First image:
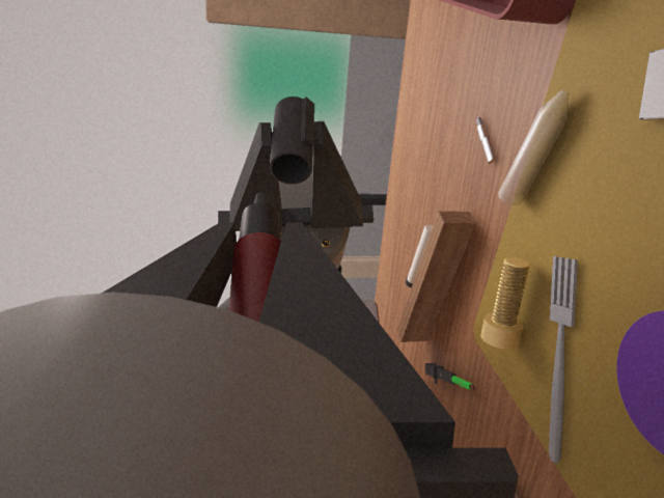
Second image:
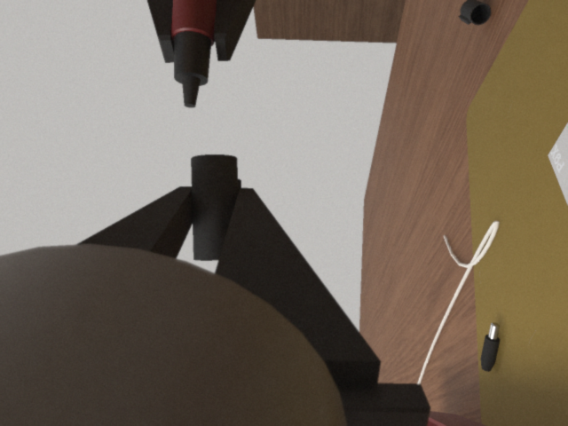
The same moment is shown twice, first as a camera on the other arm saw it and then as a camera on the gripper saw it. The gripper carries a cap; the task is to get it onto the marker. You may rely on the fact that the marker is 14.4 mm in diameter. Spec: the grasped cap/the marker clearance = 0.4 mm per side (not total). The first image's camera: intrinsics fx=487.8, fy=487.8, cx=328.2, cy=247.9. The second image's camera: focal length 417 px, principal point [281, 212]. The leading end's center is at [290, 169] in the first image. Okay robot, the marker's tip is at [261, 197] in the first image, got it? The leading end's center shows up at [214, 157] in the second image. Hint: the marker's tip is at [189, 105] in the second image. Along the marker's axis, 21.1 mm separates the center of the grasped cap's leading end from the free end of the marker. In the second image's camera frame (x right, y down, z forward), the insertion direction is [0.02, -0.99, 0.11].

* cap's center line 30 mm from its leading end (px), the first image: [293, 123]
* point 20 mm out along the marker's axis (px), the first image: [262, 164]
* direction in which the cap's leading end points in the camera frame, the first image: [0.01, 0.77, -0.63]
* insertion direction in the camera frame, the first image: [0.07, 0.72, -0.69]
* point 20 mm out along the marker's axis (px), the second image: [187, 156]
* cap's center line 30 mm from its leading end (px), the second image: [216, 238]
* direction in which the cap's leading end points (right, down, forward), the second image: [-0.03, -1.00, 0.02]
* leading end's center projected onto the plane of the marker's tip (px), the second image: [216, 103]
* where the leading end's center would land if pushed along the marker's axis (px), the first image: [292, 203]

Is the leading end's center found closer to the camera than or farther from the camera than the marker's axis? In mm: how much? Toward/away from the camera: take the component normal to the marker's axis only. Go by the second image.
closer, 5.5 mm

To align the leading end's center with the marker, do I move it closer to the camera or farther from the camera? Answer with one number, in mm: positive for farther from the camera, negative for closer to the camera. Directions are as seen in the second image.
+5.5

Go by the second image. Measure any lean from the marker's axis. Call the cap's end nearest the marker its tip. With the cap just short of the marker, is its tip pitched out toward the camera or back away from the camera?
Out toward the camera

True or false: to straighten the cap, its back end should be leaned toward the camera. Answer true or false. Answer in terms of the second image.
true

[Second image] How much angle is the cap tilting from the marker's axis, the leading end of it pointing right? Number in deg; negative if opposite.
-4

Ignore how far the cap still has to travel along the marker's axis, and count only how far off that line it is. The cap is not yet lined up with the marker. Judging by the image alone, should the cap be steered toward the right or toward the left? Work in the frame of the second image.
Toward the left

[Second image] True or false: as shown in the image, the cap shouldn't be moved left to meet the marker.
False
